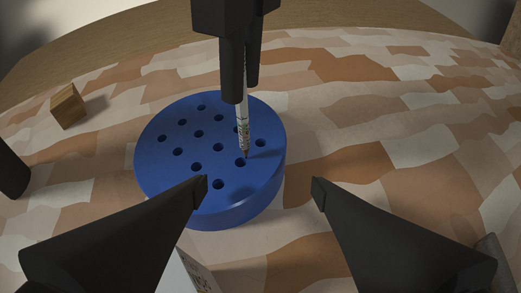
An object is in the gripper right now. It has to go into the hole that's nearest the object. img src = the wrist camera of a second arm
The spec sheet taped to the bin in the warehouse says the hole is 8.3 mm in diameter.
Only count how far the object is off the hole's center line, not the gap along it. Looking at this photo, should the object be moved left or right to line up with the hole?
It should be moved left.

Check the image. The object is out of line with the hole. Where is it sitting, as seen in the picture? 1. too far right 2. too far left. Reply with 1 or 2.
1

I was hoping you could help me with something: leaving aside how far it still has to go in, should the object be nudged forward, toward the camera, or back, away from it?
forward

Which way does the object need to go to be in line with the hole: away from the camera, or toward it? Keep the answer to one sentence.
It needs to go toward the camera.

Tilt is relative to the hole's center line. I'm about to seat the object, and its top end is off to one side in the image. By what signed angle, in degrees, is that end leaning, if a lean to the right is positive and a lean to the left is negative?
2°

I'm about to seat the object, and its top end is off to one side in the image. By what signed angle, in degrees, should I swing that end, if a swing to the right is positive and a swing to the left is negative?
-2°

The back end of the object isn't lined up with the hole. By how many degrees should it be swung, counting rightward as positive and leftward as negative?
-2°

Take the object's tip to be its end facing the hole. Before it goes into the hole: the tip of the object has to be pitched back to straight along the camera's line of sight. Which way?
Away from the lens

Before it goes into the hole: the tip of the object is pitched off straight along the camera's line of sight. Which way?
Toward the lens
